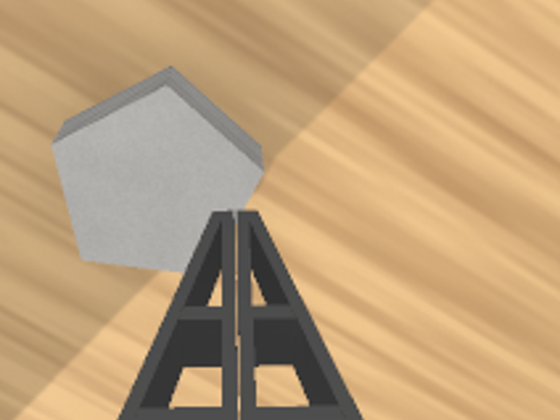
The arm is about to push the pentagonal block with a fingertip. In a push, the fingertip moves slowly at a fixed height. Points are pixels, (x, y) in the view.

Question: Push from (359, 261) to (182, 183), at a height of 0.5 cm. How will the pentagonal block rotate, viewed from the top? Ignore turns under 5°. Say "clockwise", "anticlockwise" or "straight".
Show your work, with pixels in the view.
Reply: In the view, it goes mostly left.
The center of mass is at (157, 175).
The push's line passes through the center of mass.
Pushing left, through the center of mass, slides it with almost no turn.
Answer: straight
